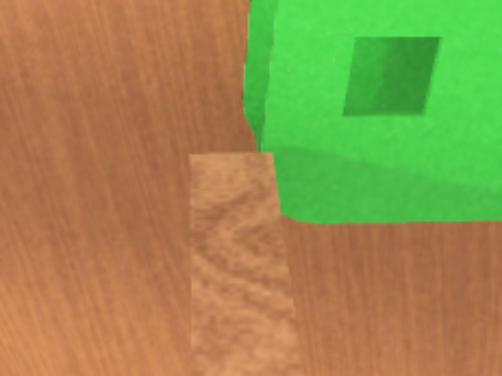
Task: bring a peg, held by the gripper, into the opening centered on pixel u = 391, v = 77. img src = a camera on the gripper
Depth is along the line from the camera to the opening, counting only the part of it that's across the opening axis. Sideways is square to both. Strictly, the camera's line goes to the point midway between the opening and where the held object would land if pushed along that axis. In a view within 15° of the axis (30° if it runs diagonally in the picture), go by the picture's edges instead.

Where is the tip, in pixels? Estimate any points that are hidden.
(230, 185)

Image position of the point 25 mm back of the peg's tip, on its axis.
(236, 263)

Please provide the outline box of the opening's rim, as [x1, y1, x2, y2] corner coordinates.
[342, 36, 443, 116]

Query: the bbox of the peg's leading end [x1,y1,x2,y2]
[194, 153, 267, 214]

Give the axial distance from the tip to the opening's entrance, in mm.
2.8

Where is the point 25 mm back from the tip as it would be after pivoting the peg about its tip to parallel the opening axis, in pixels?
(245, 264)

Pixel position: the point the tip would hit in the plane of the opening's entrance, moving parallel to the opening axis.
(228, 177)

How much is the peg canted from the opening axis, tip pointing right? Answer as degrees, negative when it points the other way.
+3.6

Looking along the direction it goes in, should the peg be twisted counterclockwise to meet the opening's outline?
No.

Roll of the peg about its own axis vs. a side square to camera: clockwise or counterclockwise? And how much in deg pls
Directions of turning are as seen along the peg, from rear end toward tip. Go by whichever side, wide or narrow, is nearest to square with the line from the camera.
3.7° clockwise

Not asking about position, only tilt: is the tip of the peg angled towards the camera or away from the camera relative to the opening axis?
Away

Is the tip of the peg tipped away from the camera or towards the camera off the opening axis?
Away

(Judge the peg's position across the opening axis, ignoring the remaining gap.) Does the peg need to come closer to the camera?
Yes.
